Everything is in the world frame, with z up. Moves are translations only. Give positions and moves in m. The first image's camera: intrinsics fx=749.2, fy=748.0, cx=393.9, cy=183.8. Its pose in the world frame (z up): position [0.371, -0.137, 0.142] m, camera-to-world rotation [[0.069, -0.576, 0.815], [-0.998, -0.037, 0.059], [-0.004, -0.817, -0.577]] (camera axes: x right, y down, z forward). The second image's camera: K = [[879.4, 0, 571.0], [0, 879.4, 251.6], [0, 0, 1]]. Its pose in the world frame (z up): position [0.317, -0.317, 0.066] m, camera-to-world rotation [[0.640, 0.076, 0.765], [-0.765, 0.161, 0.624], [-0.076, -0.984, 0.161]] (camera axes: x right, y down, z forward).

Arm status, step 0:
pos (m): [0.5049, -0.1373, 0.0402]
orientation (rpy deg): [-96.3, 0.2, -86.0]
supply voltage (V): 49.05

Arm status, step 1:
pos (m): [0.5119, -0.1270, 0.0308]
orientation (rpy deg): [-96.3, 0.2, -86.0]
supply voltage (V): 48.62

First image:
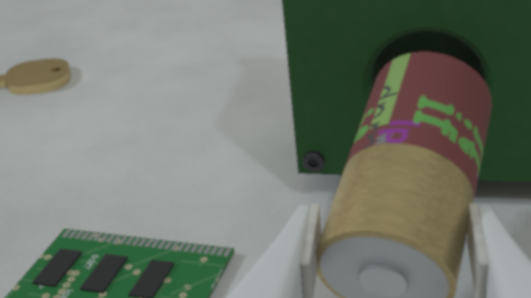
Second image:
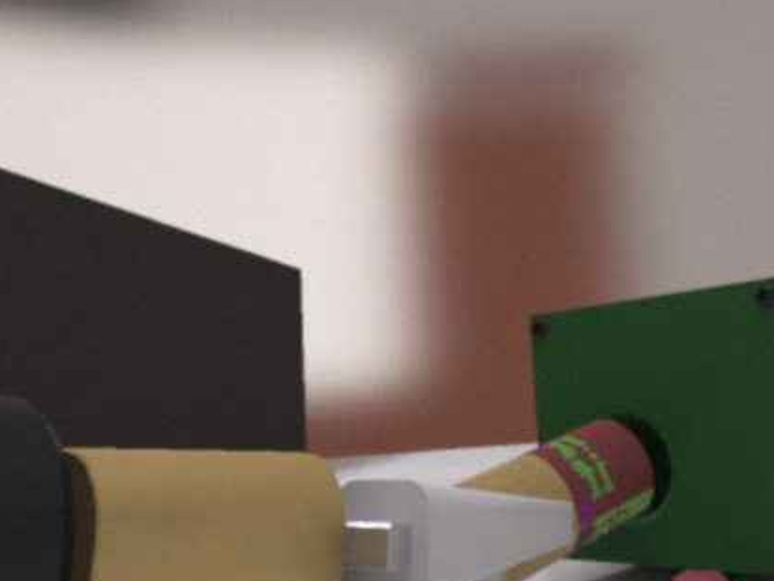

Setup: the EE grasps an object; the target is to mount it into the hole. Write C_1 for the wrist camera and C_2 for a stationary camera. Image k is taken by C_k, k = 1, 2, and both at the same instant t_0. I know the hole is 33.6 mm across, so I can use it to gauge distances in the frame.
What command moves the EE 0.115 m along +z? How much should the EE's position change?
[0.0000, 0.0000, 0.1150]
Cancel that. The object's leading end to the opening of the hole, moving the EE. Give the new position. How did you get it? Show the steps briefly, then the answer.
Now at [0.5119, -0.1270, 0.0308]
Move by [0.0082, 0.0017, -0.0012]
x: 0.5119 + 0.0082 = 0.5201
y: -0.1270 + 0.0017 = -0.1253
z: 0.0308 - 0.0012 = 0.0296
=> [0.5201, -0.1253, 0.0296]
